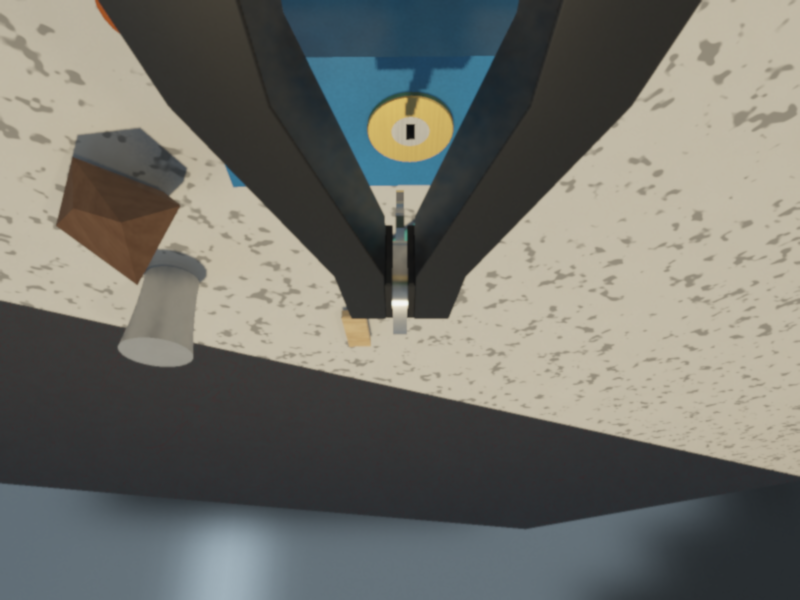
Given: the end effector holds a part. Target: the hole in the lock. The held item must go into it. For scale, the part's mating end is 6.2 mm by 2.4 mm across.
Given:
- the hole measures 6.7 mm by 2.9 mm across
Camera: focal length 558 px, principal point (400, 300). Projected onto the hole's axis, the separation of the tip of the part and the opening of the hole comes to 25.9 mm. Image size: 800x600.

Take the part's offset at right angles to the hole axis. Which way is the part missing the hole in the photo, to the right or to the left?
It's missing it to the left.
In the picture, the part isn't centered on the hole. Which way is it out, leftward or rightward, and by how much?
Leftward, 3.7 mm
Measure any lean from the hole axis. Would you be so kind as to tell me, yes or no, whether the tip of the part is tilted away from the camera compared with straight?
Yes
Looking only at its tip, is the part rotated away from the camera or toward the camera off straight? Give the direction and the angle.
Away from the camera, 12°
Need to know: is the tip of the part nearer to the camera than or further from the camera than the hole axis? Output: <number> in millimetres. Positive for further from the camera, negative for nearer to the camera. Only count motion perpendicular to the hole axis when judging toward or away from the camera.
-1.1
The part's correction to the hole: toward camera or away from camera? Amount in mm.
Away from camera, 1.1 mm.
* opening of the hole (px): (410, 131)
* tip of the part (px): (400, 192)
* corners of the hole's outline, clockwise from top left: (406, 123), (415, 123), (414, 139), (405, 139)
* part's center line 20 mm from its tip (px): (400, 238)
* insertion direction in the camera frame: [-0.01, -0.87, 0.50]
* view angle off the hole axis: 43°
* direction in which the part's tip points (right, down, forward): [0.00, -0.75, 0.66]
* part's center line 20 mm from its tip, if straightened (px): (400, 247)
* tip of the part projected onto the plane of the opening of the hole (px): (398, 129)
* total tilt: 12°
